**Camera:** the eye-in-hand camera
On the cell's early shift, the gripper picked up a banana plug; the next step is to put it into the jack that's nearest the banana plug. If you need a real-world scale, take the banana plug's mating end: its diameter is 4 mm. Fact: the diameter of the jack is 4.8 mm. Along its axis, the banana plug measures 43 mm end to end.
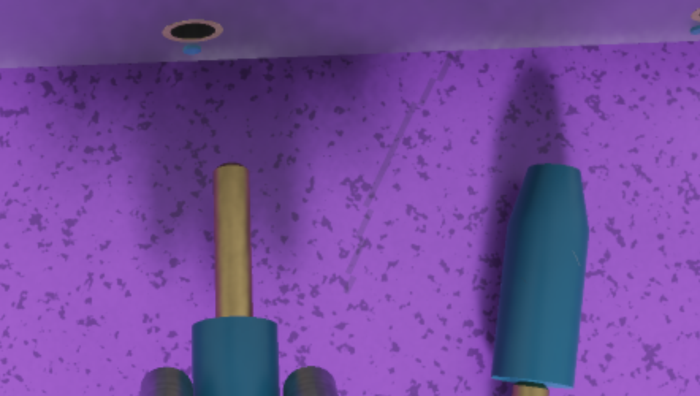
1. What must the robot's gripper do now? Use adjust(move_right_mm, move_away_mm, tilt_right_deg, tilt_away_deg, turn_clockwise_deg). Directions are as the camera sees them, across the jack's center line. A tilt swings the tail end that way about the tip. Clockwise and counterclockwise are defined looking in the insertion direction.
adjust(-3.5, -6.8, 2, 9, 0)
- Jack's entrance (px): (192, 31)
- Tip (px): (231, 167)
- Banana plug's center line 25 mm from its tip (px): (236, 392)
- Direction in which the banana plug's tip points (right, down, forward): [0.00, -0.96, 0.29]
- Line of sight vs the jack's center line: 70°
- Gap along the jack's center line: 13.3 mm
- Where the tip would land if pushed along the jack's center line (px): (225, 50)
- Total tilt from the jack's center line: 9°
